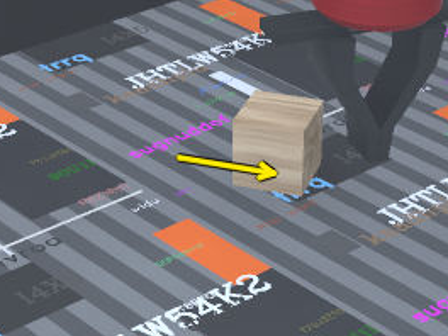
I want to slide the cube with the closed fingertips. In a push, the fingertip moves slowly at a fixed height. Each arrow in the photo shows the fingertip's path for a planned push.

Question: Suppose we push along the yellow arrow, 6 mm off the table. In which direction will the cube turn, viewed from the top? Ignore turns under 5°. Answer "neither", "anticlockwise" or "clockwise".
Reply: anticlockwise
